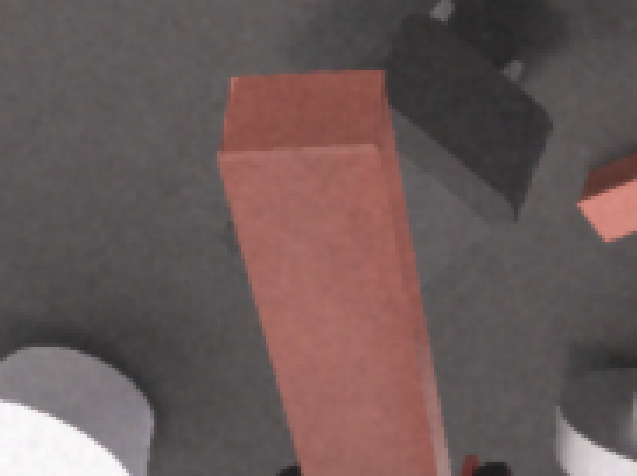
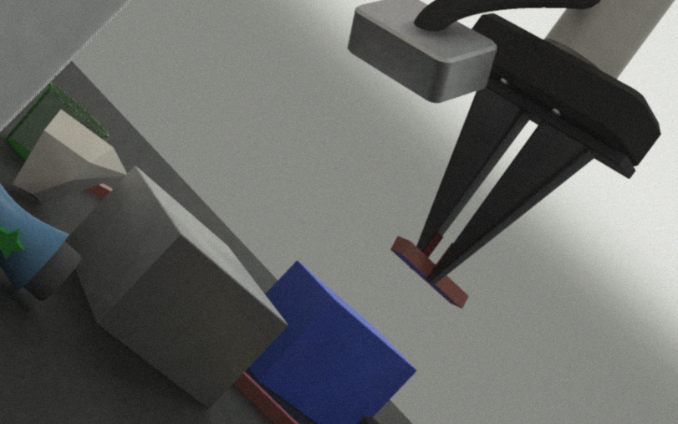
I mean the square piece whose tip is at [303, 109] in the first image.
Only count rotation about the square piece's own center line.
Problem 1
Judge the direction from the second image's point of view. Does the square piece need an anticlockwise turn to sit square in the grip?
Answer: No
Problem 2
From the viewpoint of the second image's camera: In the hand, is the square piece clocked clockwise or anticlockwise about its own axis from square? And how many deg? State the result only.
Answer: Anticlockwise, 11 degrees
